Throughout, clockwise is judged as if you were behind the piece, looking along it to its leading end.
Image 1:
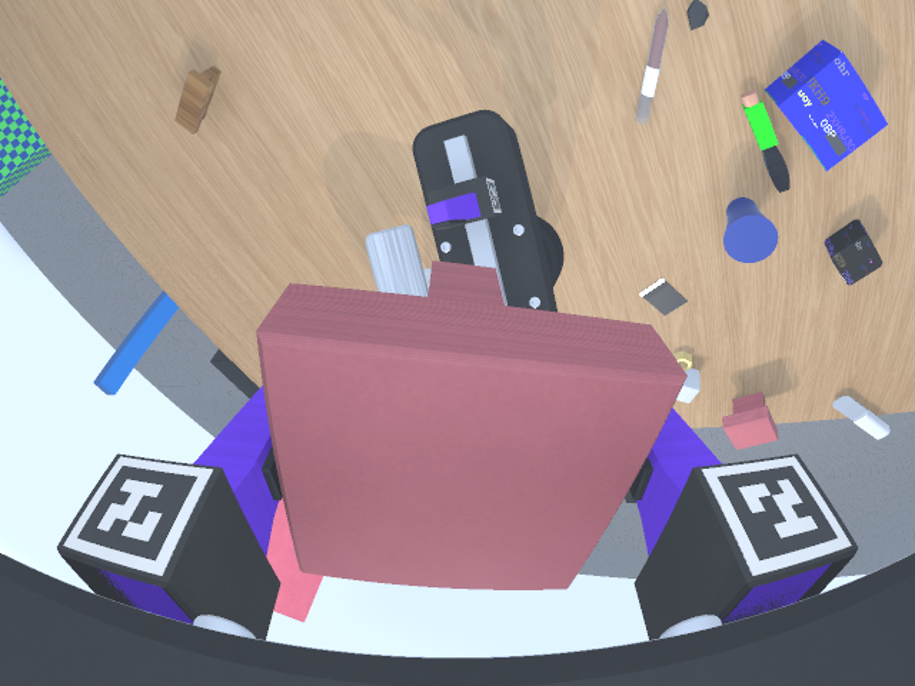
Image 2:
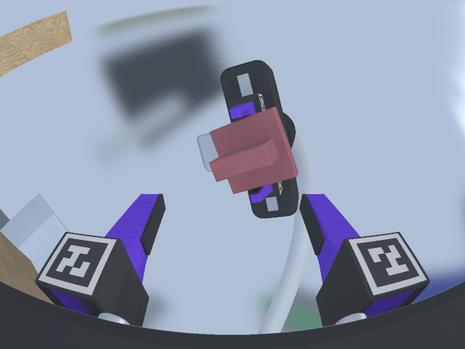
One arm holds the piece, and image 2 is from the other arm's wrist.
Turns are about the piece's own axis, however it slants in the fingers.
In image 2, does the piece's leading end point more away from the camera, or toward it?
Toward

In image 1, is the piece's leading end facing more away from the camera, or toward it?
Away

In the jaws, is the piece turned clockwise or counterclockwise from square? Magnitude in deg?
Clockwise, 8 degrees

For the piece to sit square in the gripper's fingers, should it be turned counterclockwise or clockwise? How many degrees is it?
Counterclockwise, 8 degrees
